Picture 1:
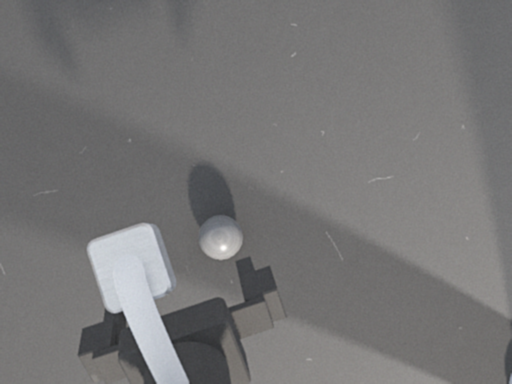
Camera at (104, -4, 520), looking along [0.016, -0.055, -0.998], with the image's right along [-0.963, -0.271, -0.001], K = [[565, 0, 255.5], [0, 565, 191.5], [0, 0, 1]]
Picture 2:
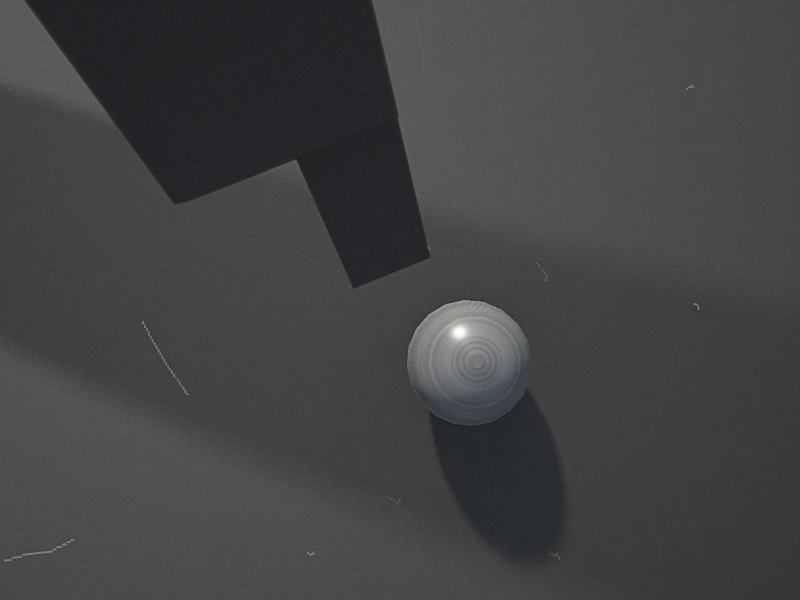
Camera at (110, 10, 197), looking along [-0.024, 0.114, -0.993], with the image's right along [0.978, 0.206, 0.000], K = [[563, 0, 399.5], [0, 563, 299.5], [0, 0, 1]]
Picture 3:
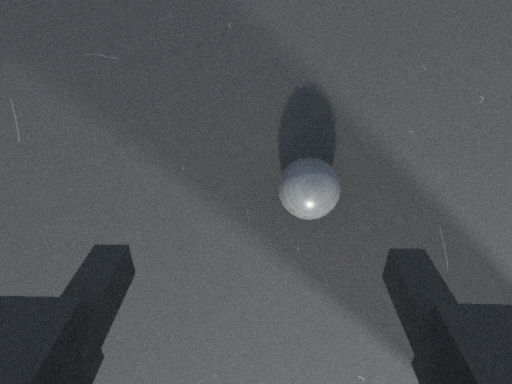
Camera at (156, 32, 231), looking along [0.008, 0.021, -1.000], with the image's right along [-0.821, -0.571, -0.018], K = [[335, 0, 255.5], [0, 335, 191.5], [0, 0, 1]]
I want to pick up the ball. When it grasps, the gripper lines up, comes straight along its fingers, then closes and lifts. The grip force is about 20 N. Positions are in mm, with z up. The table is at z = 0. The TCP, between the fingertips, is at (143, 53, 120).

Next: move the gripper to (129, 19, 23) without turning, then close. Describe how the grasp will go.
It's held firmly, and lifts cleanly.
